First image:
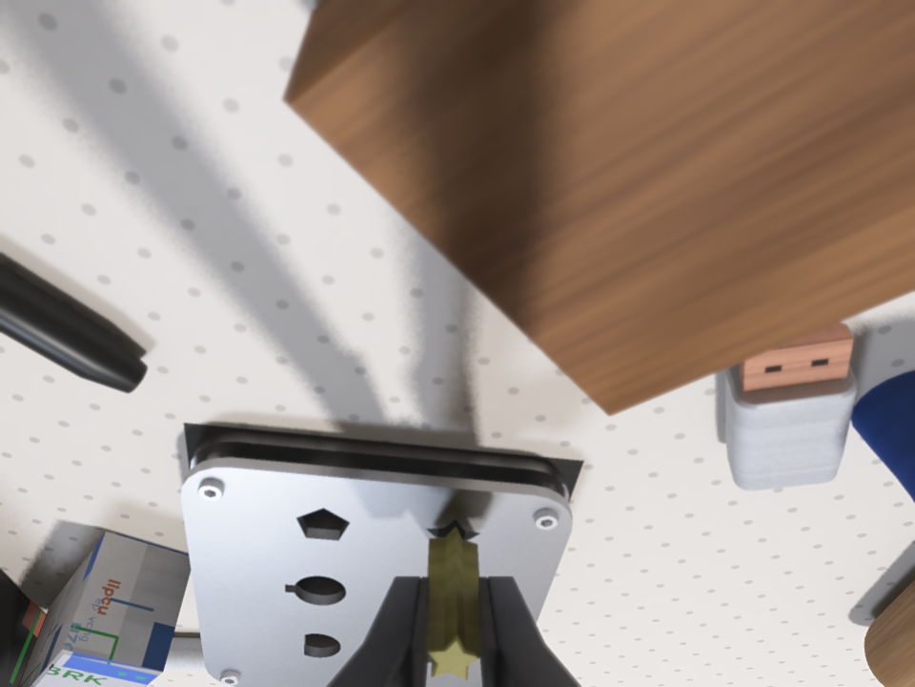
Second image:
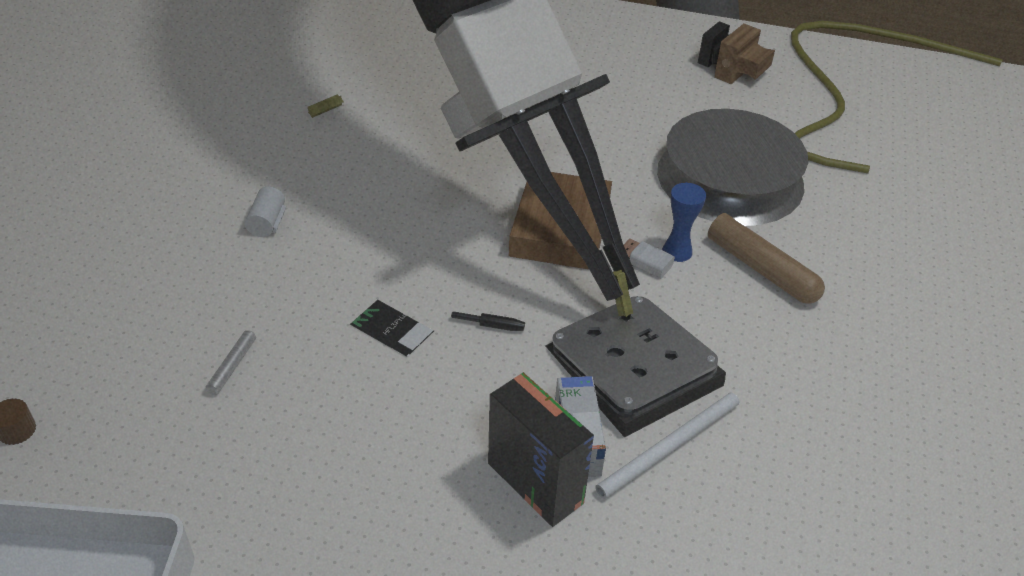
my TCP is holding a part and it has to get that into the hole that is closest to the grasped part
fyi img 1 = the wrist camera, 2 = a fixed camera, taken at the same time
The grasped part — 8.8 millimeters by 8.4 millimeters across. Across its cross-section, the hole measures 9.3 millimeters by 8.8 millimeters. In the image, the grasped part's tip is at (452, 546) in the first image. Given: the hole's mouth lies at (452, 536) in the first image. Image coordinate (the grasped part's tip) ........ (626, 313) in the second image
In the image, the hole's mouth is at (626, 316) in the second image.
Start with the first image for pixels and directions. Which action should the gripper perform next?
Swing the part's rear end 18° away from the viewer, pivoting on its tip. Then guide it straight in.
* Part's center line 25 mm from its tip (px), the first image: (452, 649)
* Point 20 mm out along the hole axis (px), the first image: (451, 639)
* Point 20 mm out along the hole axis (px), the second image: (626, 290)
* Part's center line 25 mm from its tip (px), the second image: (617, 276)
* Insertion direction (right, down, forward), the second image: [0.05, 0.79, 0.61]
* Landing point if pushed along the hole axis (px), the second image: (626, 316)
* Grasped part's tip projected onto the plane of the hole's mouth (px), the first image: (452, 536)
